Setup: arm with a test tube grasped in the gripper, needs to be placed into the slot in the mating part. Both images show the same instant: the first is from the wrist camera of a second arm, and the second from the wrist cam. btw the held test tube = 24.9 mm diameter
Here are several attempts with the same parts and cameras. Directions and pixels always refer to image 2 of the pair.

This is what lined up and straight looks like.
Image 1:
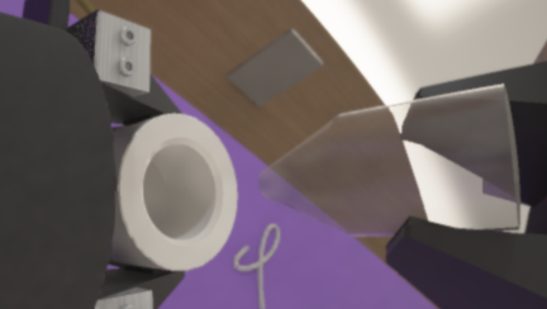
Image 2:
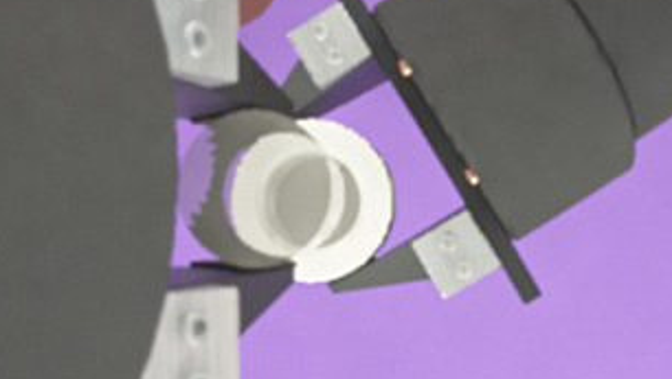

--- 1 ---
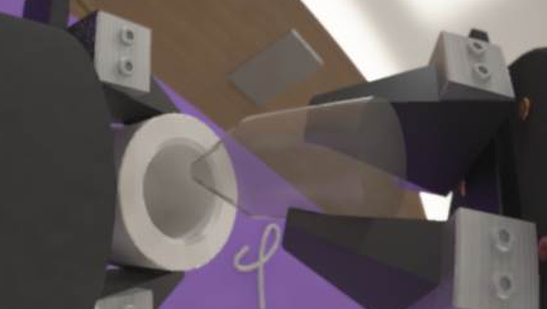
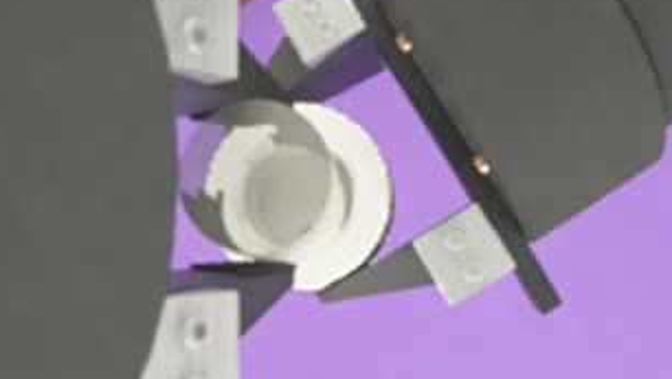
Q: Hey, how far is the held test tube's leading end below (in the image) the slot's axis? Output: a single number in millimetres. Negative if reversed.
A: 6.1
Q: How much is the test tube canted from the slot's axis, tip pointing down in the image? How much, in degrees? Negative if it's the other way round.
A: 4
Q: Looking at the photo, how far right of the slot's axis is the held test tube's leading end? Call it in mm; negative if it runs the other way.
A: 0.5
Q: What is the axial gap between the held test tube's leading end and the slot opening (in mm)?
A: 2.7 mm

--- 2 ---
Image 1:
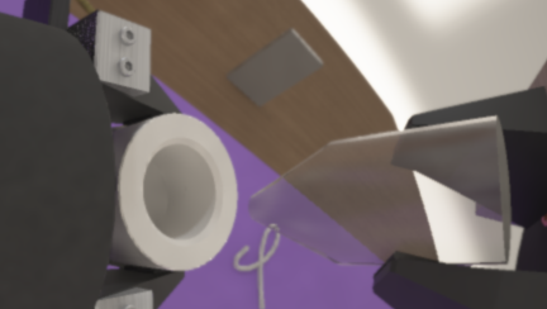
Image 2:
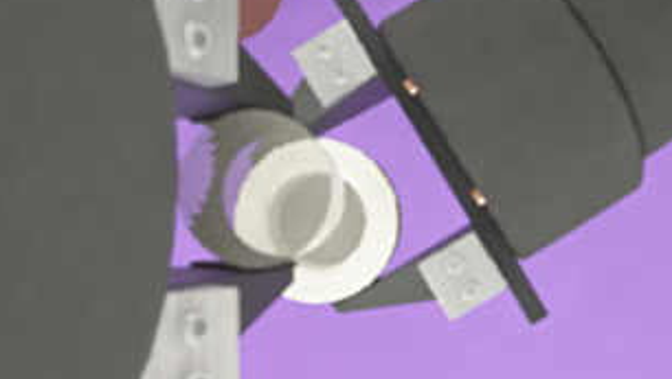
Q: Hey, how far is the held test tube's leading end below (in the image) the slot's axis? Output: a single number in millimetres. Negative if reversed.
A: -5.5
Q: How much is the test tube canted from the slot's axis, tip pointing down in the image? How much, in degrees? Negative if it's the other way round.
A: 0
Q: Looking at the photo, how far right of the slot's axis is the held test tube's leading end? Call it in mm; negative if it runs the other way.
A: -1.5
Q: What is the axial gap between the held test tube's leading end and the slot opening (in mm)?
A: 26.0 mm

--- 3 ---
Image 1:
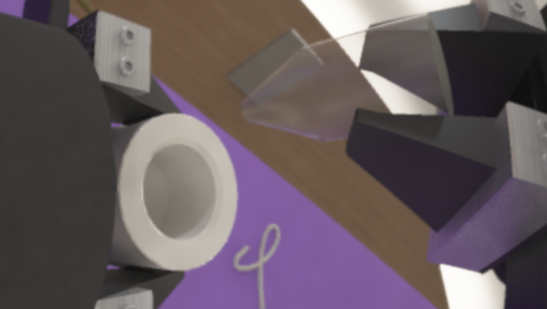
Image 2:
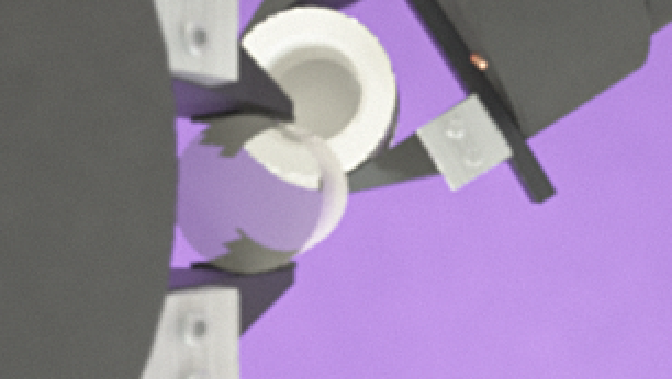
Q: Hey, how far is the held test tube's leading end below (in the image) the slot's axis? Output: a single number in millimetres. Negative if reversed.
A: 25.2
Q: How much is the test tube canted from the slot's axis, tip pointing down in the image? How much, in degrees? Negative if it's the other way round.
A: -4
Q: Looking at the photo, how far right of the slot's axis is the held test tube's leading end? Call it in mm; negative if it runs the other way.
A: 0.9
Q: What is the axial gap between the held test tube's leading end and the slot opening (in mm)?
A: 13.8 mm
